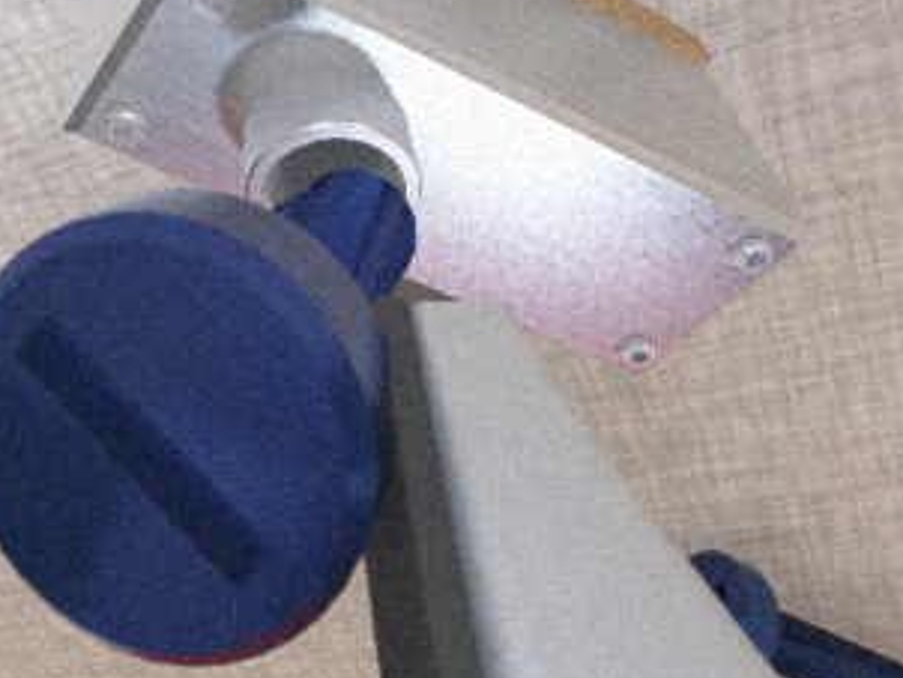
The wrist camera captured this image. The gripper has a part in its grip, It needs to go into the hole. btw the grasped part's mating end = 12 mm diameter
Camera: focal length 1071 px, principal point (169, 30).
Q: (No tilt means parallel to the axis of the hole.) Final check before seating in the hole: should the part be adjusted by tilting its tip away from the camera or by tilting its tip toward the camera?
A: It should be adjusted by tilting its tip 34° toward the camera.
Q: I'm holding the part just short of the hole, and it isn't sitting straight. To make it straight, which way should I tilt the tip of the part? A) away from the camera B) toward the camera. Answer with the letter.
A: B
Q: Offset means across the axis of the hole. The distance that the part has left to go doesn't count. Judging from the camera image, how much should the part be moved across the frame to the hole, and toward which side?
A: 2 mm toward the left
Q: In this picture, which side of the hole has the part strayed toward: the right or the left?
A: It has strayed toward the right.
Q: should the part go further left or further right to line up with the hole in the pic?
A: further left
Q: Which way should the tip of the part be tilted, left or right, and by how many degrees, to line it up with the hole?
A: Left, 13 degrees
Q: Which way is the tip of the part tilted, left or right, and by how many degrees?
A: Right, 13 degrees
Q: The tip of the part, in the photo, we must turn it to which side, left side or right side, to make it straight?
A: left
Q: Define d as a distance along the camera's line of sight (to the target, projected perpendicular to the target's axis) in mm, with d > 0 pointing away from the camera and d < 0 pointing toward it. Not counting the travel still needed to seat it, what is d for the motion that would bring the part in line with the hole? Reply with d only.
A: 4
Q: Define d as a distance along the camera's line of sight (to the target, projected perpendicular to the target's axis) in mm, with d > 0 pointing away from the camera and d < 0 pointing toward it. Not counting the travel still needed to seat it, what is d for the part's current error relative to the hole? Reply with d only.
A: -4
